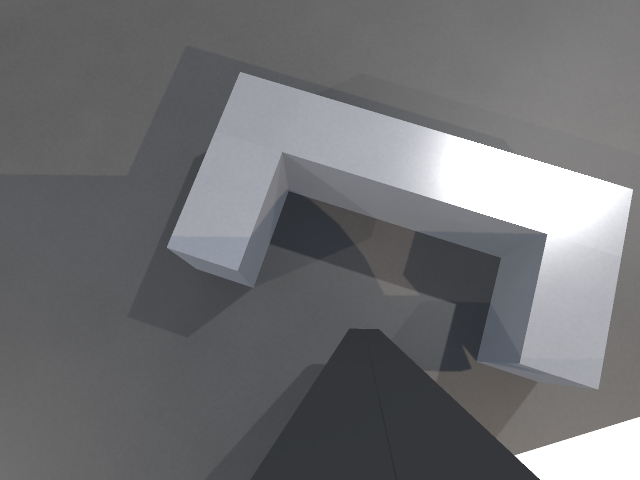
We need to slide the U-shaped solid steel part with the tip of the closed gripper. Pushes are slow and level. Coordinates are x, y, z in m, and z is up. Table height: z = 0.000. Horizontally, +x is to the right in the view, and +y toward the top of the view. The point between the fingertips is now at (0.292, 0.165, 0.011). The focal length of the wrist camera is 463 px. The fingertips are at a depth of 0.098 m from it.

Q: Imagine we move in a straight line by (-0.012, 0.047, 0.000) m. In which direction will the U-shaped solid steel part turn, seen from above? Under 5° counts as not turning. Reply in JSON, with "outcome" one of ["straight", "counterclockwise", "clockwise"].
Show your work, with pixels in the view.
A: The push goes from (362, 346) to (307, 141).
In the view, it goes mostly up.
The center of mass is at (401, 211).
The push's line passes left of the center of mass.
Pushing up, left of the center of mass, turns it clockwise.
Answer: {"outcome": "clockwise"}
